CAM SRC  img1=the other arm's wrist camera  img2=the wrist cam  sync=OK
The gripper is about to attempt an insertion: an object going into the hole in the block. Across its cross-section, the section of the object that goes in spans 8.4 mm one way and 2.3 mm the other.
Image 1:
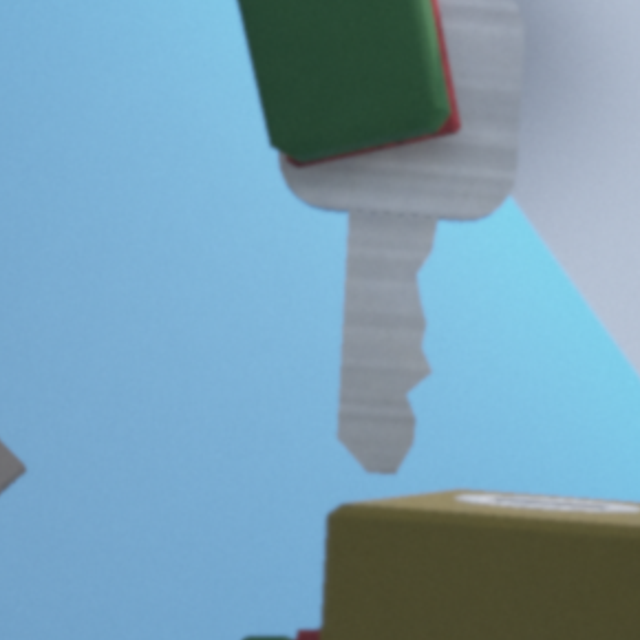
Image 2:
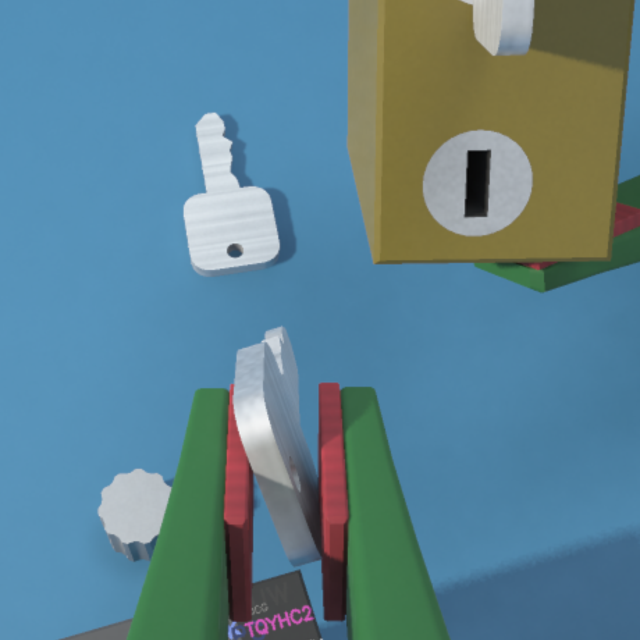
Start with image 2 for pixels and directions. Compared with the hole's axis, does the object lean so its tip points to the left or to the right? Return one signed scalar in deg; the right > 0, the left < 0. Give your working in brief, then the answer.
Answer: Tip at (280, 338)
30 mm back along its center line: (280, 435)
If it were straight, that would be at (280, 435)
The difference has a component of 0.0 px to the right
At about 8.54 px/mm, that's 0.0 / 8.54 = 0.0 mm
Its back end leans asin(0.0 / 30) = 0° that way
Answer: 0
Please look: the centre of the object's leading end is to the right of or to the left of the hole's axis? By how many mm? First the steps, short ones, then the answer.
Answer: Tip at (280, 338), hole at (477, 183)
Gap along the axis ≈ 0.1 mm
Pushed straight in, it lands at (280, 337)
Its miss has a component of 226.8 px to the left
Scale that way ≈ 7.43 px/mm
Offset = 226.8 / 7.43 = 30.5 mm
Answer: left, 30.5 mm
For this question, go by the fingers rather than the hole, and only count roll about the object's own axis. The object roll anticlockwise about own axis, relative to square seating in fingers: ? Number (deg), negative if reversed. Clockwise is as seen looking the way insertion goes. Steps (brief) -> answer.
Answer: Across its tip, its midline runs from (272, 340) to (288, 335)
Square in the fingers, that would run from (271, 338) to (288, 338)
So it's rolled about 18° anticlockwise
Answer: 18
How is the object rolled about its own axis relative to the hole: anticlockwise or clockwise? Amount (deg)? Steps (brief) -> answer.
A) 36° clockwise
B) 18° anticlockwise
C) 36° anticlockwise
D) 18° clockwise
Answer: Across its tip, its midline runs from (272, 340) to (288, 335)
Matched to the hole, that would run from (271, 338) to (288, 338)
So it's rolled about 18° anticlockwise
Answer: B
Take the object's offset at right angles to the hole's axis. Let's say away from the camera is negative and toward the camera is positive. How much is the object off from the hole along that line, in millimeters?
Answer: -15.0 mm
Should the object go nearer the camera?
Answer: Yes
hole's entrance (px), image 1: (548, 503)
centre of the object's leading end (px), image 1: (381, 473)
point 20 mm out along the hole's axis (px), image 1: (565, 239)
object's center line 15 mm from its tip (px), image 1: (390, 308)
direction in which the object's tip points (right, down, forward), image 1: [-0.07, 0.99, 0.09]
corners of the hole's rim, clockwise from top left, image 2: (467, 150), (491, 149), (487, 217), (464, 217)
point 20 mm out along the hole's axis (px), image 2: (503, 228)
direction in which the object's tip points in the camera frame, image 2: [0.03, -0.37, 0.93]
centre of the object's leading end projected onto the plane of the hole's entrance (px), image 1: (381, 475)
